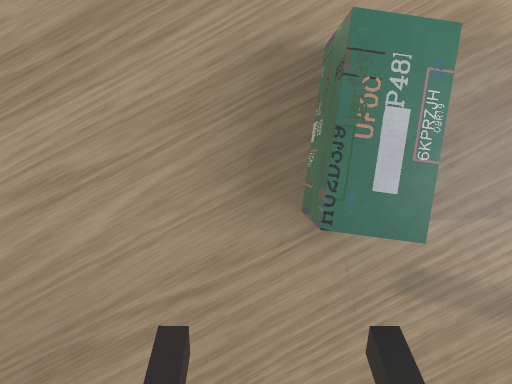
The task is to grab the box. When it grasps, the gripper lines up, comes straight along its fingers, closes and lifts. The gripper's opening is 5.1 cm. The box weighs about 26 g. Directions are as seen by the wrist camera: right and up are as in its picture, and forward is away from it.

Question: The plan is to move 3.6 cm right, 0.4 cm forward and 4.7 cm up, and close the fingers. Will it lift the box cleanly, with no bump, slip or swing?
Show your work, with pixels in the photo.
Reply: Open fingertips: [314, 174] and [485, 176]
Their height above the table: 5.0 cm
Way in: clear.
Between the pads: nothing. They close 0.1 cm short of it.
Answer: No.
